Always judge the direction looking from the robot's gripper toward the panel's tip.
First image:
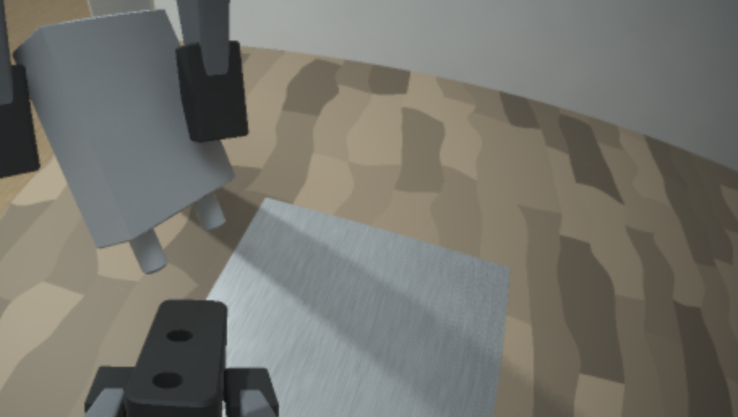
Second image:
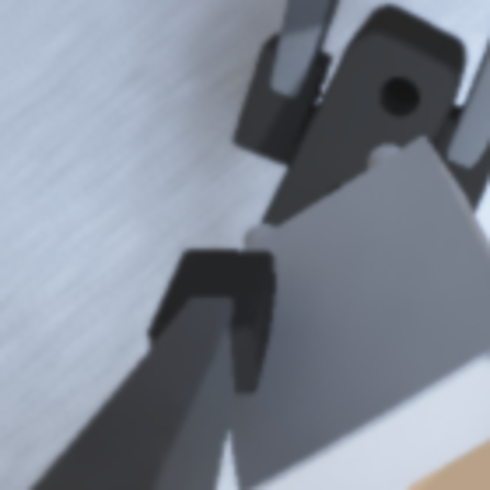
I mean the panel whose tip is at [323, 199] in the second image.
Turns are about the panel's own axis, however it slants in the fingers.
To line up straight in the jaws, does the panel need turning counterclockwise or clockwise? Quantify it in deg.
clockwise, 29°
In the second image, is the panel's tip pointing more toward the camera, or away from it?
away
